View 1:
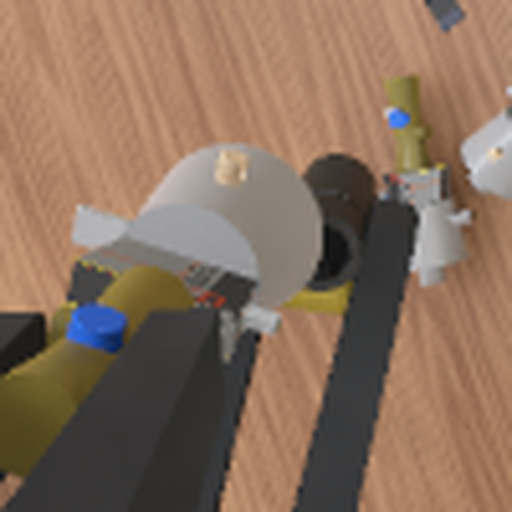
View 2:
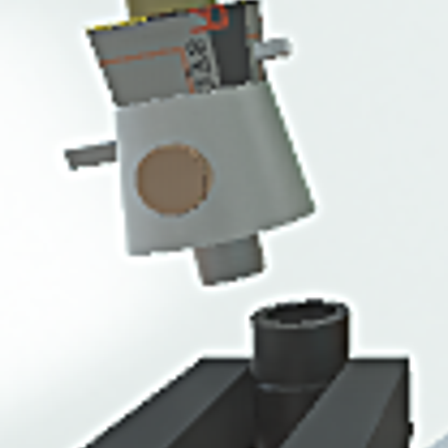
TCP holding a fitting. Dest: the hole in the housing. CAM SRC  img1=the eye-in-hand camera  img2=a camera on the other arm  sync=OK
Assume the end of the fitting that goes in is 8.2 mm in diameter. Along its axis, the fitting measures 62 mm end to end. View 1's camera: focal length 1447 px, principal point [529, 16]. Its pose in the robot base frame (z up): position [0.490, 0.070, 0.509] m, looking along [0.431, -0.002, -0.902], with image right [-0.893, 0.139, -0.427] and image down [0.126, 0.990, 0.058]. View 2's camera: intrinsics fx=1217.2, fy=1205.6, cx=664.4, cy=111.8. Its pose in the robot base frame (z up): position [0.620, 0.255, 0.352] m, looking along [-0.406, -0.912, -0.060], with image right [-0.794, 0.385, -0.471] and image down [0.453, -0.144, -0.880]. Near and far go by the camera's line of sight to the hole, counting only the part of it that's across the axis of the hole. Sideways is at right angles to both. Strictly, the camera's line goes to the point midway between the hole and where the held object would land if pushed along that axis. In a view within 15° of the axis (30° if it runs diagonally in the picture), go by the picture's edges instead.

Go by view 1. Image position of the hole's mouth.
[319, 252]
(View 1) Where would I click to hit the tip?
[253, 213]
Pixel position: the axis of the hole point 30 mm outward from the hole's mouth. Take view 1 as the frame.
[287, 359]
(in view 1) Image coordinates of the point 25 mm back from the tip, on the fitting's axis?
[182, 281]
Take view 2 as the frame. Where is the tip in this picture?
[233, 276]
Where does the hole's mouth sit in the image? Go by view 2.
[300, 313]
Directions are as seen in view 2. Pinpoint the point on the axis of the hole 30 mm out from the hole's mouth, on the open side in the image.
[290, 72]
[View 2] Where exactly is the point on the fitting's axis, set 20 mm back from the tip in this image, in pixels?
[199, 123]
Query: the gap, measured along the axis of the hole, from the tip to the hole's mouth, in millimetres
3
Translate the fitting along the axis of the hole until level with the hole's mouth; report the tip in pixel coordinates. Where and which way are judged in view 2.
[235, 301]
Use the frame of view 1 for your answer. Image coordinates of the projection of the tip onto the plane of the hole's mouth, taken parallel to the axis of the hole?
[257, 203]
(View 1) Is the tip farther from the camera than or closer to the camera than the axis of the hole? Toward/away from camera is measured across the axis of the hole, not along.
closer
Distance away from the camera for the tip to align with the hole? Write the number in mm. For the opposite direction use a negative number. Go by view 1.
4
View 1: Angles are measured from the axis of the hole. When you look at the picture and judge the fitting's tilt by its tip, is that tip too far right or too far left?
The tip is too far right.
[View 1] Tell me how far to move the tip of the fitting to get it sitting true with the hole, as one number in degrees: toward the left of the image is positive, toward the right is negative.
10°
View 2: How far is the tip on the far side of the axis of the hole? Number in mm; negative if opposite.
8
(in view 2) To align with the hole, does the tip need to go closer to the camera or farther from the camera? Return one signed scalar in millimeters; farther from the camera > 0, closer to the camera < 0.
-8
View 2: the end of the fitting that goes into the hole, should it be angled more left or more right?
left
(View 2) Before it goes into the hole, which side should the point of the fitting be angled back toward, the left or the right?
It should be angled back toward the left.
